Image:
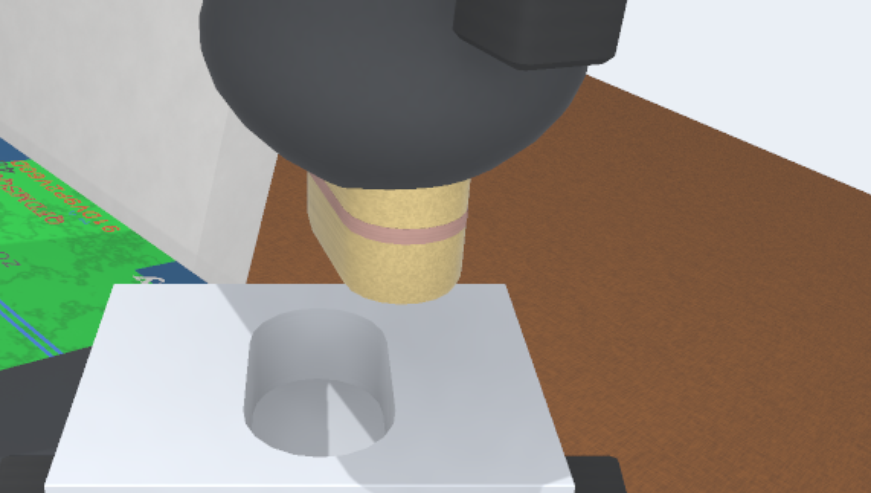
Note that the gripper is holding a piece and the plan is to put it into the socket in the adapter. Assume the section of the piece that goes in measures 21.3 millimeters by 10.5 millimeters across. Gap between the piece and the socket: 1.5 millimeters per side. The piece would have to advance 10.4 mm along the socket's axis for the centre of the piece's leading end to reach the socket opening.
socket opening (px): [318, 374]
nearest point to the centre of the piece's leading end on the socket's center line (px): [319, 275]
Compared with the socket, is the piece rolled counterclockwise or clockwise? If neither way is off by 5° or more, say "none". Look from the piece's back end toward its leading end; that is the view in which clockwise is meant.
counterclockwise
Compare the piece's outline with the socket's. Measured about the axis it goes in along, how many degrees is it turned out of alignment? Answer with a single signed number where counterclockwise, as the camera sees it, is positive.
+15 degrees
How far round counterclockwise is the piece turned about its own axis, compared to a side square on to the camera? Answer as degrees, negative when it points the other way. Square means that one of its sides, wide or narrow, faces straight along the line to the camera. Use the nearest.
20
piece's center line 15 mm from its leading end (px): [387, 86]
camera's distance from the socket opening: 9.0 cm
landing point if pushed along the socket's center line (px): [375, 345]
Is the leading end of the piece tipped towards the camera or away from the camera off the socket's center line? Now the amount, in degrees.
0°
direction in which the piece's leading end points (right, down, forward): [0.00, 0.83, 0.56]
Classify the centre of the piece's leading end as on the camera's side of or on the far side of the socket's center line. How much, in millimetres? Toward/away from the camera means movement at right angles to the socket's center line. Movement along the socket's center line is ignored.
5.2 mm to the far side
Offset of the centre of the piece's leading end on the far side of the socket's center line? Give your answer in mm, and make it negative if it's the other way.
5.2
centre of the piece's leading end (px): [380, 249]
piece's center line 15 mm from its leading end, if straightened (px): [387, 86]
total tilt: 0°
